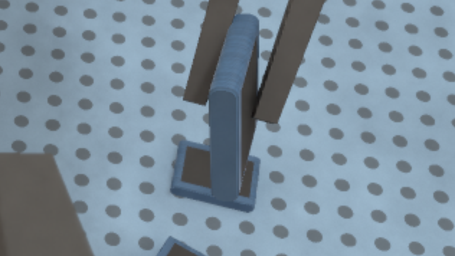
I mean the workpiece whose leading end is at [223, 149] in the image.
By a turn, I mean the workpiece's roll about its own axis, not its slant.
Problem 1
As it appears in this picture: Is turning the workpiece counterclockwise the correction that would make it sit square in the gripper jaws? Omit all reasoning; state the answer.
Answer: No
